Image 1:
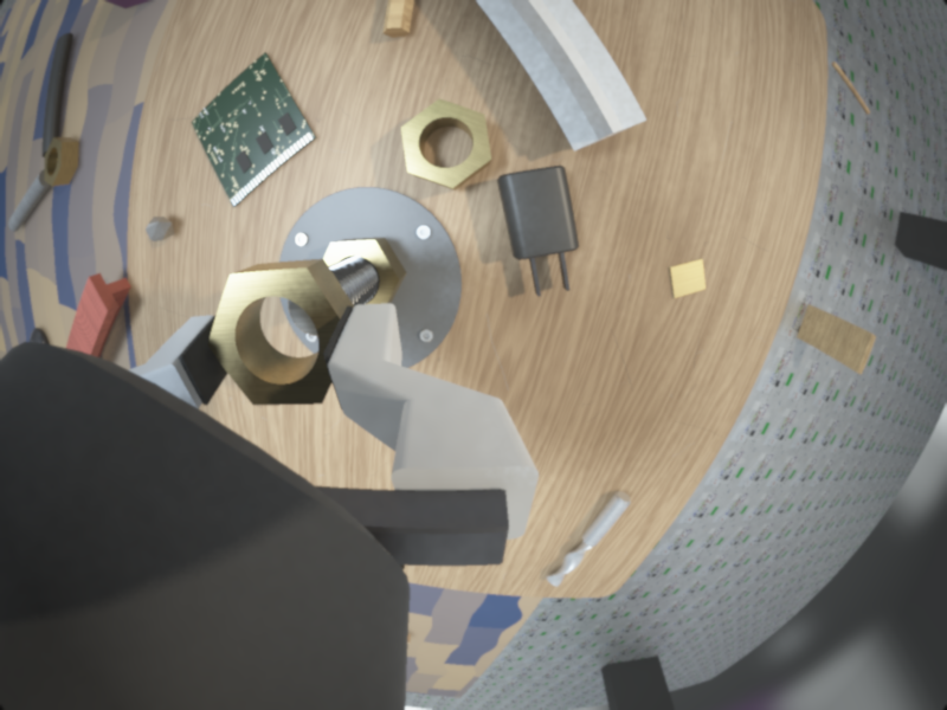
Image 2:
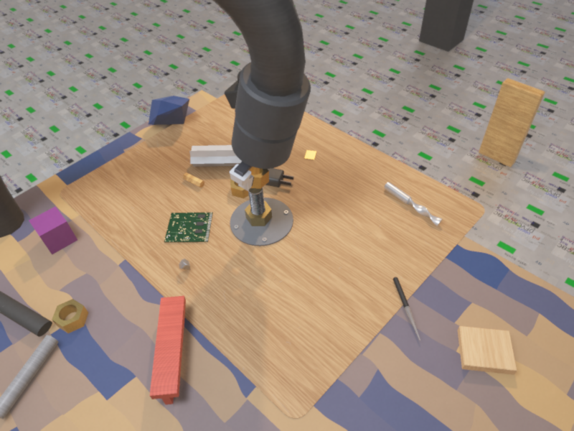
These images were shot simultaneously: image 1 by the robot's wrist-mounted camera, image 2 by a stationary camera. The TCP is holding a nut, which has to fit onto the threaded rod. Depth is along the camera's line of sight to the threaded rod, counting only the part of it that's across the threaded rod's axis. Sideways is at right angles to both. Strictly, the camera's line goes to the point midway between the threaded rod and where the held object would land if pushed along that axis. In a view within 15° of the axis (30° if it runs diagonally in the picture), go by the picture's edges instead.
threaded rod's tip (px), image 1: (314, 307)
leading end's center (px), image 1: (295, 320)
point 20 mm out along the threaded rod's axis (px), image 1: (284, 327)
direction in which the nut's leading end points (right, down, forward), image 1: [-0.17, -0.36, 0.92]
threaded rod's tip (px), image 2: (255, 188)
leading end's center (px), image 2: (254, 181)
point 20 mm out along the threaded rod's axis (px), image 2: (254, 177)
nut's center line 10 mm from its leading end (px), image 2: (254, 174)
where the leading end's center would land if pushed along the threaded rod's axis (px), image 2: (255, 188)
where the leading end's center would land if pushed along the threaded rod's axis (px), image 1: (315, 307)
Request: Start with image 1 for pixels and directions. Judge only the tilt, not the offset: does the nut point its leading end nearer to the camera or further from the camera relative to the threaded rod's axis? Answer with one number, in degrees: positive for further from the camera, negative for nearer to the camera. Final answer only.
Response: 9.2
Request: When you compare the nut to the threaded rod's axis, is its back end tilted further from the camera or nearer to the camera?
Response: nearer
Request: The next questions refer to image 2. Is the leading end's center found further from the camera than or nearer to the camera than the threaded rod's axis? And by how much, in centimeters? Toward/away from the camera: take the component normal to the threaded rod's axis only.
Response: 0.0 cm
